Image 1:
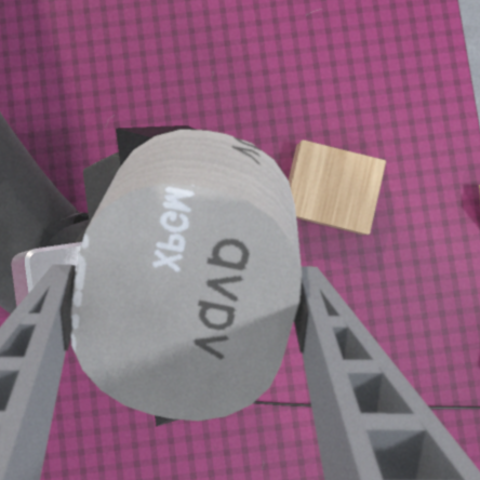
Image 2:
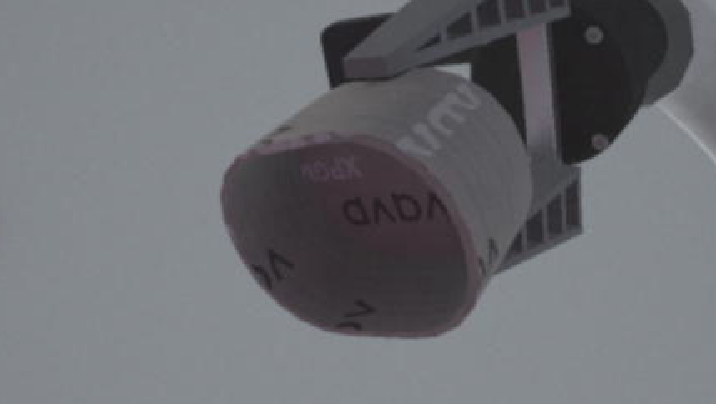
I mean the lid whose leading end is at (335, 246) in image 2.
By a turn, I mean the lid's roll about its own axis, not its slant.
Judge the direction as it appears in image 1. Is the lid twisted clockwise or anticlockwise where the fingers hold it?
clockwise
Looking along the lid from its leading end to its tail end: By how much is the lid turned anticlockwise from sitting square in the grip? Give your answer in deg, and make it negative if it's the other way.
9
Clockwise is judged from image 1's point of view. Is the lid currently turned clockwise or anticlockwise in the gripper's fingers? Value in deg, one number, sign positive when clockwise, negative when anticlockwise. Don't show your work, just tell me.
9
